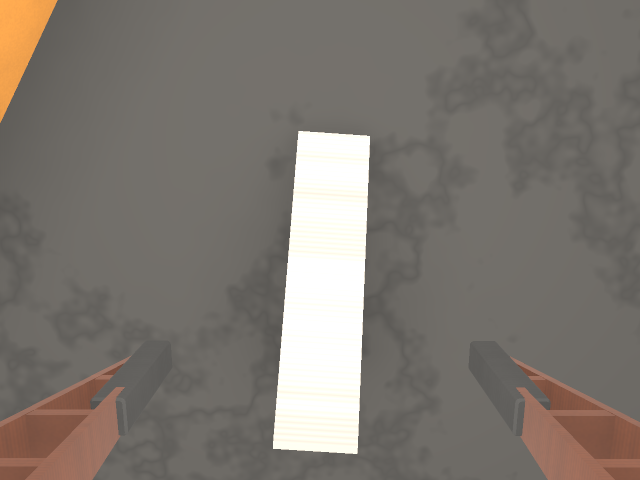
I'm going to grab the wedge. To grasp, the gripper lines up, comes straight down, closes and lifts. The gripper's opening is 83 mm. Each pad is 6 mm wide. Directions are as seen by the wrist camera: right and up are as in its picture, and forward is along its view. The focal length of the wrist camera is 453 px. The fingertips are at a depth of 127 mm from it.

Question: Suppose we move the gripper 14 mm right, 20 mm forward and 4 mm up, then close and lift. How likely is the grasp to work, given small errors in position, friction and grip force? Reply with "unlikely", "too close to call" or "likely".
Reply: likely
